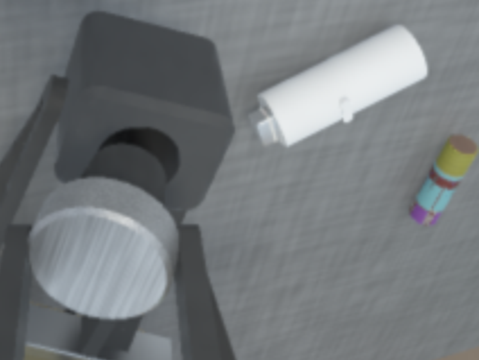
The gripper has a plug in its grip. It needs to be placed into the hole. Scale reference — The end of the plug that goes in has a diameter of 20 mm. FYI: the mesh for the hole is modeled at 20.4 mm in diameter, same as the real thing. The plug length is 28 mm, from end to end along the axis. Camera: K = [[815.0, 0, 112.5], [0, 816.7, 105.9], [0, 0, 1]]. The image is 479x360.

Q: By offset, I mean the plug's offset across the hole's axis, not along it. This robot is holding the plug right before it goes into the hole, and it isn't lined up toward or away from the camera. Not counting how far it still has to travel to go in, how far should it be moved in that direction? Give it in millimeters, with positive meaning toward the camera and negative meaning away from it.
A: -12 mm

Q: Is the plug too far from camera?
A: No

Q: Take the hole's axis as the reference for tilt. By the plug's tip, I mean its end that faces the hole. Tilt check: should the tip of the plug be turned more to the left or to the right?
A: left

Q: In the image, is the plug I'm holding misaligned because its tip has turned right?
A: Yes

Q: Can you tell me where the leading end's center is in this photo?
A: (127, 176)

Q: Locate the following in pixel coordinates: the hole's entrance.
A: (138, 160)

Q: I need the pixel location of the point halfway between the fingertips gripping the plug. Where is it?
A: (103, 235)

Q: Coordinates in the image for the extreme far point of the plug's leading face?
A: (128, 206)

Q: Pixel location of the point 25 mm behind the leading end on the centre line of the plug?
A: (100, 258)

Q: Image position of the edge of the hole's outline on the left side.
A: (96, 162)

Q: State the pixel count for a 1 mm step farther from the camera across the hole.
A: 3.3

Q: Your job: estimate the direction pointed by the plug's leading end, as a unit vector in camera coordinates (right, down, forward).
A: [0.22, -0.55, 0.81]

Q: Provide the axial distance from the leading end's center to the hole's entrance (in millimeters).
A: 20 mm

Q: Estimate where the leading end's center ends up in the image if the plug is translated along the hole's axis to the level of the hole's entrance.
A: (125, 122)
